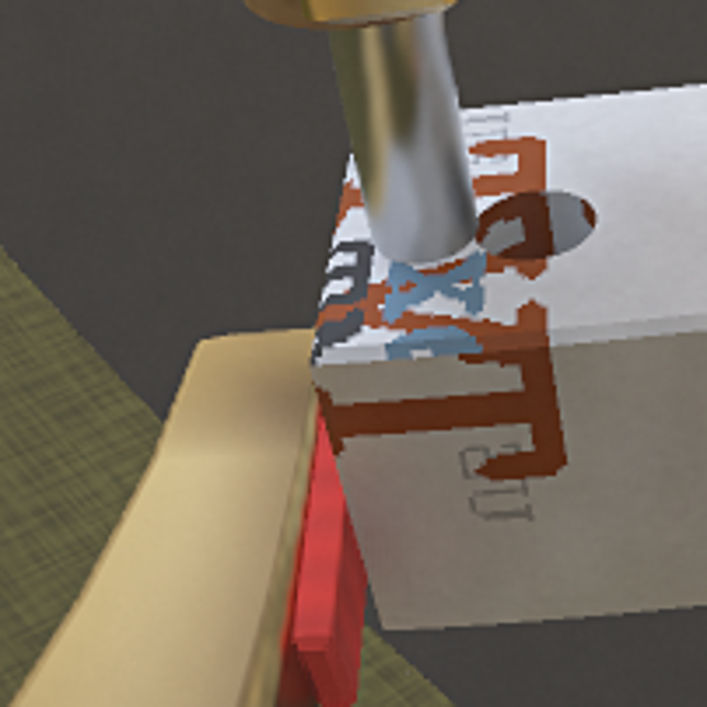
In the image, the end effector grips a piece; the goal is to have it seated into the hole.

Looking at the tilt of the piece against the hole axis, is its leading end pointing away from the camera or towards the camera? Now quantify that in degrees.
0°
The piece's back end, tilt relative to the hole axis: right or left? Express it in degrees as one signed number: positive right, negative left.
0
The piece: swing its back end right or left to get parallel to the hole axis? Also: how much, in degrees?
0°
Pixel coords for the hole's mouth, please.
(534,224)
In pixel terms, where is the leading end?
(425,233)
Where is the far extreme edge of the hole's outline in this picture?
(527,191)
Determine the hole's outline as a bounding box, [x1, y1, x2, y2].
[473, 190, 596, 260]
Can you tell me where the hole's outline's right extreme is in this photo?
(595,213)
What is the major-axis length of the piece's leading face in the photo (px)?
109 px
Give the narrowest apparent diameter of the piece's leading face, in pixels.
61 px
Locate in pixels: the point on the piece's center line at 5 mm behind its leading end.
(405,131)
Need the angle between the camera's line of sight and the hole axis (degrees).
56°
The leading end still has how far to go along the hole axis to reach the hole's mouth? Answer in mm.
0.2 mm
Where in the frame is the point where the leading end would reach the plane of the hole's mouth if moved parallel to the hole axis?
(426,236)
